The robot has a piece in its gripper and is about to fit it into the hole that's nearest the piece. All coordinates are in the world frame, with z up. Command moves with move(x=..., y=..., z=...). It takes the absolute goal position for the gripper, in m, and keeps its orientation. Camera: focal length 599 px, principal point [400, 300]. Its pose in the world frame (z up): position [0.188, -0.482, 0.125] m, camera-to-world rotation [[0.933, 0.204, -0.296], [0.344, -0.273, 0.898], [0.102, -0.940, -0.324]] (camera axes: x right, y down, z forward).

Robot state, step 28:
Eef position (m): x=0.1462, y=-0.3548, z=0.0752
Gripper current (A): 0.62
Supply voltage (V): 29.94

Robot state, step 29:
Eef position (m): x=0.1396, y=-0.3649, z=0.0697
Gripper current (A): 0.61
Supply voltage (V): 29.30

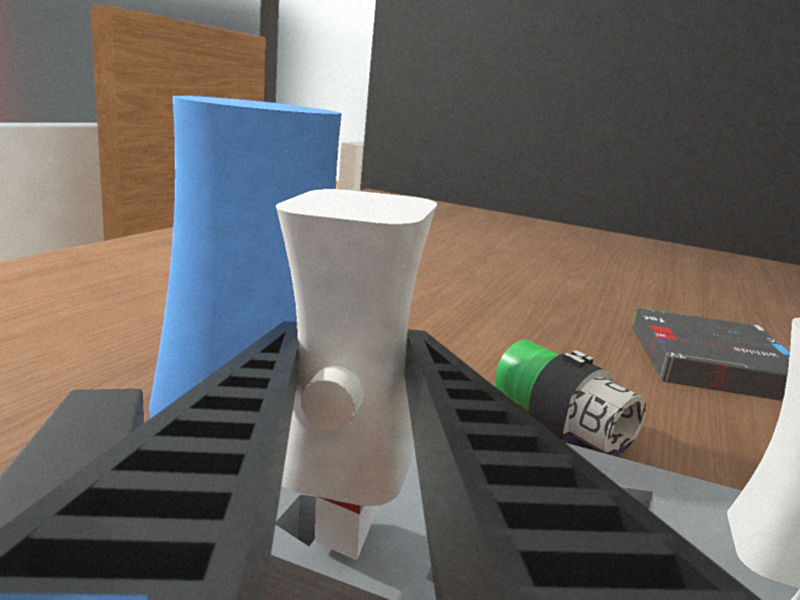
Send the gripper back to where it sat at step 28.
move(x=0.1462, y=-0.3548, z=0.0752)
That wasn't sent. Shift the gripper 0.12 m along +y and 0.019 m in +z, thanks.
move(x=0.1396, y=-0.2449, z=0.0887)
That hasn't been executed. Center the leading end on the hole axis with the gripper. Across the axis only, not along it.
move(x=0.1275, y=-0.3618, z=0.0697)
